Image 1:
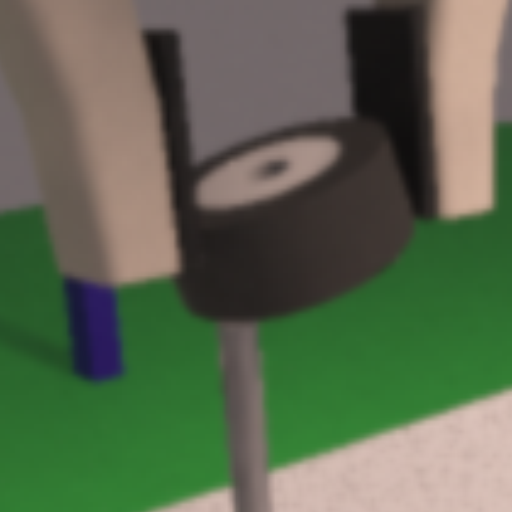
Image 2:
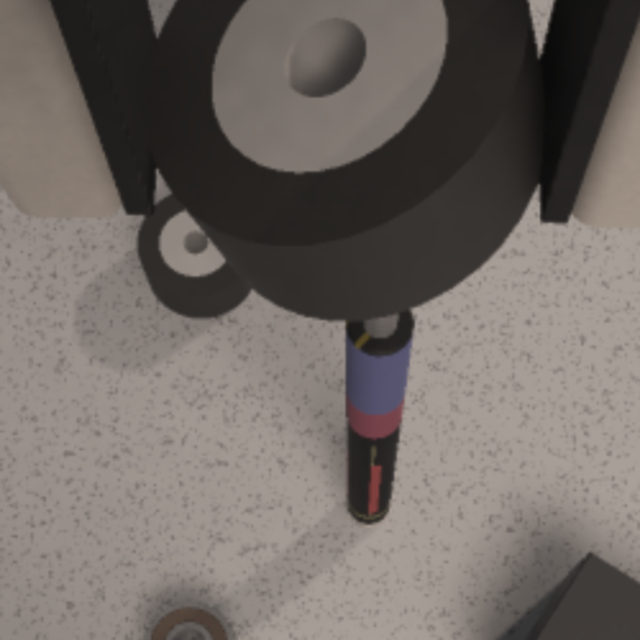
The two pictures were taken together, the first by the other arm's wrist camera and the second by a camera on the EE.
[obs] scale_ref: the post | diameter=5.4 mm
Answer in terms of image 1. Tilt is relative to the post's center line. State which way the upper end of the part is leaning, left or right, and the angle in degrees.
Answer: Left, 15.7 degrees
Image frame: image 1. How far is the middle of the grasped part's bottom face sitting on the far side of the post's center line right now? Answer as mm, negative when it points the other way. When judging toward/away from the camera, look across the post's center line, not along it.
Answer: -18.7
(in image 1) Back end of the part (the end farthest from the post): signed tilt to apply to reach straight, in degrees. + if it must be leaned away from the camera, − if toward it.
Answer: 8.5°
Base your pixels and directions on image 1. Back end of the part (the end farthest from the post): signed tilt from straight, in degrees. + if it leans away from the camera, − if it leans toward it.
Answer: -8.5°
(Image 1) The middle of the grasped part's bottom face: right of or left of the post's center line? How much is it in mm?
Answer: Right, 8.5 mm
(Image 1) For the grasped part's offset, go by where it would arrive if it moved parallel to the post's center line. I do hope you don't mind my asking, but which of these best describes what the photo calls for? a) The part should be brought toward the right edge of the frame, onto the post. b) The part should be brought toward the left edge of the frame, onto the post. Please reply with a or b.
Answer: b
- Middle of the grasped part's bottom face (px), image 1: (300, 264)
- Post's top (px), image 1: (237, 322)
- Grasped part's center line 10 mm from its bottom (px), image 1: (272, 189)
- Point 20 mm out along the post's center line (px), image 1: (224, 174)
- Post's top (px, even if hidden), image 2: (397, 44)
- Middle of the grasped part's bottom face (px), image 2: (373, 161)
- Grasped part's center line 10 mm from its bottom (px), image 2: (335, 80)
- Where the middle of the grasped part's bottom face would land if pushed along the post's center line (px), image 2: (370, 236)
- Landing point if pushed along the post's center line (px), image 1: (307, 357)
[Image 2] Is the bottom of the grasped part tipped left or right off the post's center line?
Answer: Right
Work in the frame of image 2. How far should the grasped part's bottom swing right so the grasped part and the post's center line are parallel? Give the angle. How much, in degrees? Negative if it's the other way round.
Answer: -17.9
